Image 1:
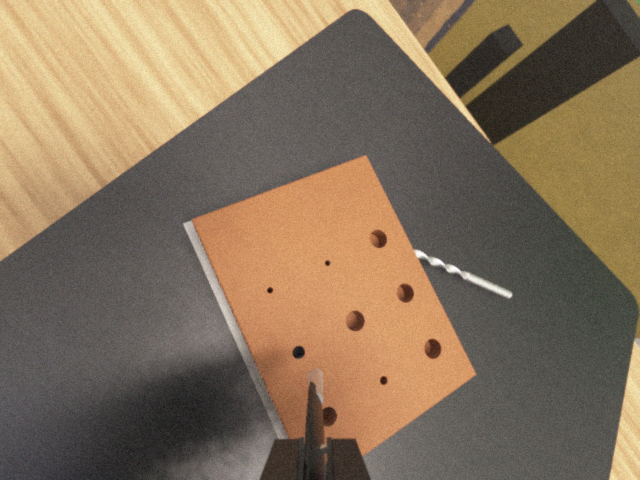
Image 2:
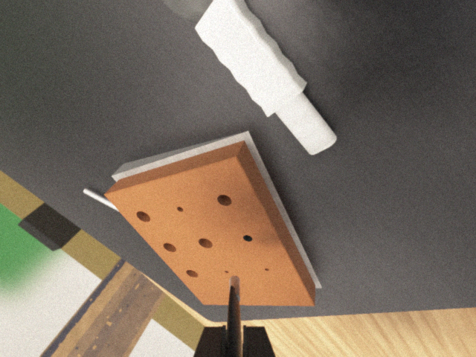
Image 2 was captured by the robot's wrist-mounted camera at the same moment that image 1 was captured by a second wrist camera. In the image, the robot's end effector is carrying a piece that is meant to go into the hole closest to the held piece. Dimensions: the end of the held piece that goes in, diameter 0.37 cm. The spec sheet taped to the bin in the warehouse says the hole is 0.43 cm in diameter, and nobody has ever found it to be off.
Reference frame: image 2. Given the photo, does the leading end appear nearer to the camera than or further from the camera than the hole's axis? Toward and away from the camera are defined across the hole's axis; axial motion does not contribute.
Nearer

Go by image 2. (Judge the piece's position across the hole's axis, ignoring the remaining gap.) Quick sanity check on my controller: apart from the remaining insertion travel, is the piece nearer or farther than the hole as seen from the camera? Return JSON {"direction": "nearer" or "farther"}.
{"direction": "nearer"}

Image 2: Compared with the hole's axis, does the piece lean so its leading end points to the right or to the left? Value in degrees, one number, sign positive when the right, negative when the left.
-9

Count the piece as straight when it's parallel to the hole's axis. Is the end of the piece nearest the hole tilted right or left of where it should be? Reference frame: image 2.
left

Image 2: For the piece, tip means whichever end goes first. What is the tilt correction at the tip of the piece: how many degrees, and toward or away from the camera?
28° toward the camera

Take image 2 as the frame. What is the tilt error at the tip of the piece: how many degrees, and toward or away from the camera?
28° away from the camera
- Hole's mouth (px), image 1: [298, 352]
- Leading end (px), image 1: [315, 374]
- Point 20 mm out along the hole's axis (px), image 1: [313, 359]
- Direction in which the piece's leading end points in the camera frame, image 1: [-0.01, -0.22, 0.98]
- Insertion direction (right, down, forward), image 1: [-0.26, 0.21, 0.94]
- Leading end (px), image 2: [234, 279]
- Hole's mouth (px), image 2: [247, 238]
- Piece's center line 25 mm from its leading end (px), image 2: [234, 337]
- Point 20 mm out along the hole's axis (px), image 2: [236, 279]
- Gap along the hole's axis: 0.022 m
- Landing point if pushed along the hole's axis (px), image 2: [247, 233]
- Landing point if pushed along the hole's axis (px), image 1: [298, 363]
